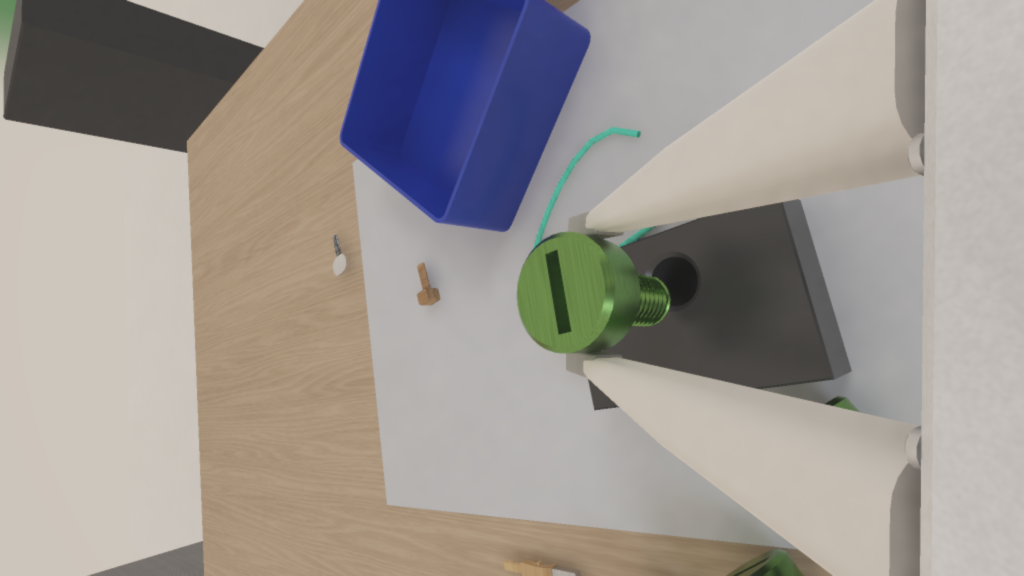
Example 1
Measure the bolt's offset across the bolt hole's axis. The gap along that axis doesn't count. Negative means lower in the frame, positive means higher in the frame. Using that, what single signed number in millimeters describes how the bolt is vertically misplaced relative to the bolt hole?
-8.3 mm

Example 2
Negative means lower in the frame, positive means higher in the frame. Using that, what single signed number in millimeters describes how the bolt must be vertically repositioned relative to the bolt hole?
+8.3 mm

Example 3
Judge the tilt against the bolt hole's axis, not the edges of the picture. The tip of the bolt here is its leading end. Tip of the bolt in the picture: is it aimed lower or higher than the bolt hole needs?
lower

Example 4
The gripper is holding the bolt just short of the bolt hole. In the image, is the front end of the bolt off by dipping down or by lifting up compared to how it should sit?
down
